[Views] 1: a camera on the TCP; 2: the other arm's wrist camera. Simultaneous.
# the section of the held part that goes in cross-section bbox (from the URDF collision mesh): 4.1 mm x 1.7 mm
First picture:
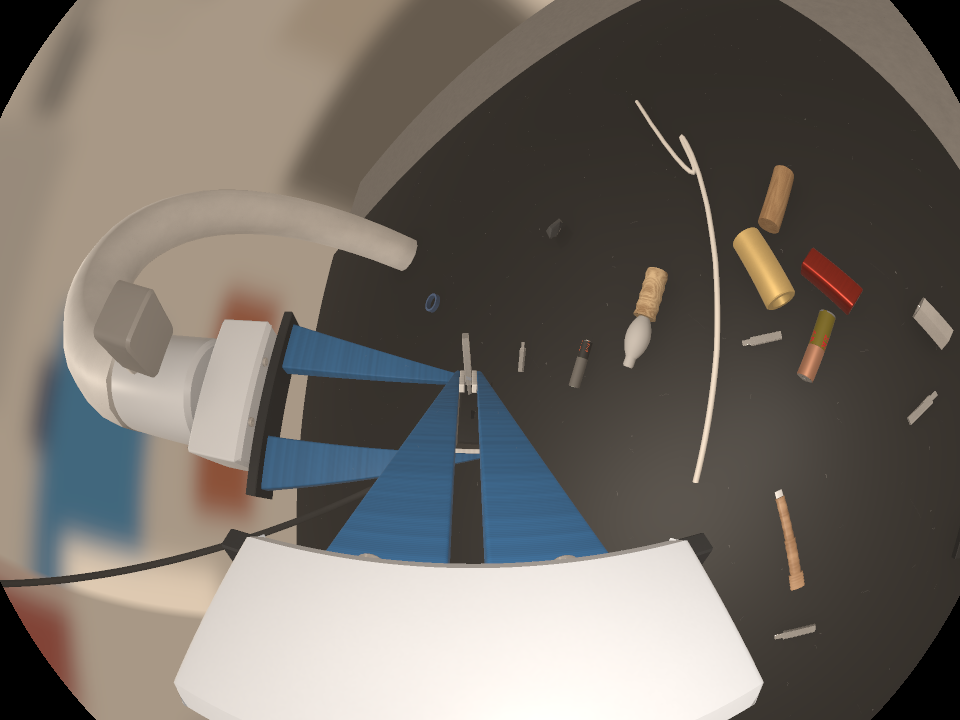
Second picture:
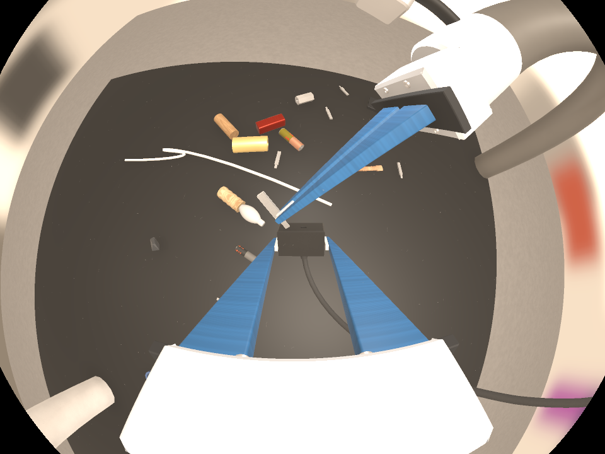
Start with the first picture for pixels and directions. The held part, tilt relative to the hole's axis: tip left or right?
Right
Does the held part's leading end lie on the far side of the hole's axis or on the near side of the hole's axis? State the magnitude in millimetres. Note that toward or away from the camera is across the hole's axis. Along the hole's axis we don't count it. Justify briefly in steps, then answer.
The first picture: tip at x=469, y=392, hole at x=473, y=414
The second picture: tip at x=288, y=227, hole at x=303, y=227
Let g be the gap along the axis, d the offset away from the first picture's camera, and s the offset to the right in the first picture
s ≈ -5.2 mm
In the first picture it looks 10.1 mm out along the axis: 0.32 g + 0.95 d + 0.05 s = 10.1
In the second picture it looks 0.4 mm out along the axis: 0.92 g + 0.11 d + 0.38 s = 0.4
Solving: g = 1.3 mm, d = 10.5 mm
=> 10.5 mm to the far side
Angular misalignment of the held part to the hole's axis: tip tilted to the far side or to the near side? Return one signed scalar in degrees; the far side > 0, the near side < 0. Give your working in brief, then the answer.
Tip at x=469, y=392
30 mm back along its center line: x=465, y=341
If it were straight, that would be at x=476, y=367
The difference has a component of 27.5 px to the far side
At about 1.93 px/mm, that's 27.5 / 1.93 = 14.2 mm
Its rear end leans asin(14.2 / 30) = 28° that way, so its tip points to the near side
=> -28
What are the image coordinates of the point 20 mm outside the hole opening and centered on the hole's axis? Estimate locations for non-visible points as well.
x=478, y=401
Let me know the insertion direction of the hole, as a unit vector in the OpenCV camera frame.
[-0.14, 0.47, 0.87]
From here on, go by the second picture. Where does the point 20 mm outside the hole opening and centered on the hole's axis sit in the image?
x=303, y=201
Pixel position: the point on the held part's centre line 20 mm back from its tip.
x=271, y=207
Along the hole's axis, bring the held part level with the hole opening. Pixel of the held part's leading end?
x=288, y=228
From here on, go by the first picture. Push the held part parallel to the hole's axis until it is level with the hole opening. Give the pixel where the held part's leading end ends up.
x=469, y=393
